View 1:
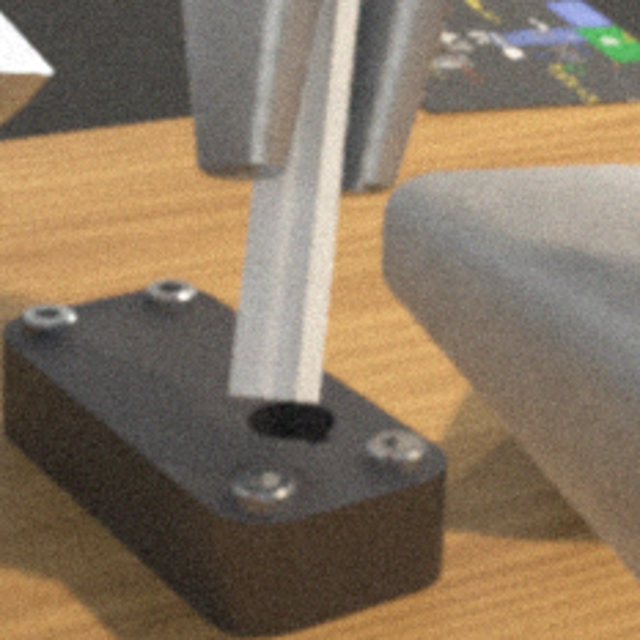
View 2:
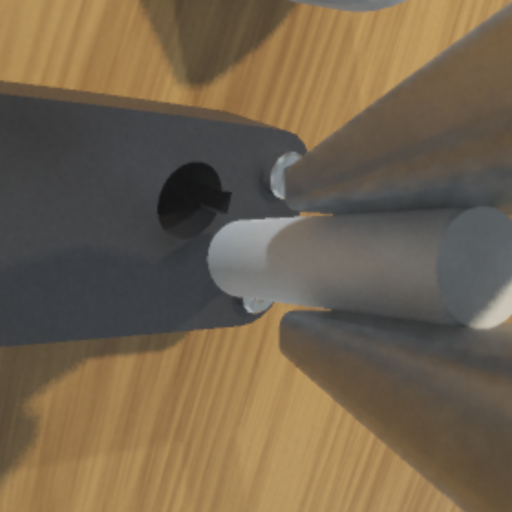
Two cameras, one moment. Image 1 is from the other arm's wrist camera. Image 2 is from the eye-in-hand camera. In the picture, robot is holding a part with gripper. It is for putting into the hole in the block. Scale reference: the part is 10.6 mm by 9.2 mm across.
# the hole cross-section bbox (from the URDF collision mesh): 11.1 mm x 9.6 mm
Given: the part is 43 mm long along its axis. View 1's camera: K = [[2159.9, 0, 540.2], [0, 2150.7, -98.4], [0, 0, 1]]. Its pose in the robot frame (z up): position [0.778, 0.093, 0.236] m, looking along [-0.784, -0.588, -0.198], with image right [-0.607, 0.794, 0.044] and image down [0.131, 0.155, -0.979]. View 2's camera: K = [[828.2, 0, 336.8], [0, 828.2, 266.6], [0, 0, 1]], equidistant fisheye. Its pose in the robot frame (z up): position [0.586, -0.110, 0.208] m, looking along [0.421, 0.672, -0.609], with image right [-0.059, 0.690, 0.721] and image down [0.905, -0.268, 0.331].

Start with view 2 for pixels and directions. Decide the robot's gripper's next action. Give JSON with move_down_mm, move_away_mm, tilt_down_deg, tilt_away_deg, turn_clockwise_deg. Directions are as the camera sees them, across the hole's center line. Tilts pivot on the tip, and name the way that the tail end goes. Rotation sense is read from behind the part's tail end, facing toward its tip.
{"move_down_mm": -3.5, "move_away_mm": -6.5, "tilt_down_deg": 10, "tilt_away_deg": 24, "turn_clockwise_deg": 1}
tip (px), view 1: [273, 398]
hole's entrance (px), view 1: [291, 420]
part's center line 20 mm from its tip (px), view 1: [294, 205]
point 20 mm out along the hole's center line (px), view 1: [295, 243]
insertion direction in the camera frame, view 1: [-0.04, 0.98, 0.20]
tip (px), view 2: [243, 258]
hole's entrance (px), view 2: [190, 200]
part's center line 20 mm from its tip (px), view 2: [327, 261]
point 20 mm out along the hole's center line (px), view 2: [308, 255]
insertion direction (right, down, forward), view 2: [-0.72, -0.33, 0.61]
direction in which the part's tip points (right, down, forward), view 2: [-0.51, -0.02, 0.86]
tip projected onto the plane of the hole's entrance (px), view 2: [213, 243]
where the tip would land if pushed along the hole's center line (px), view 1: [272, 450]
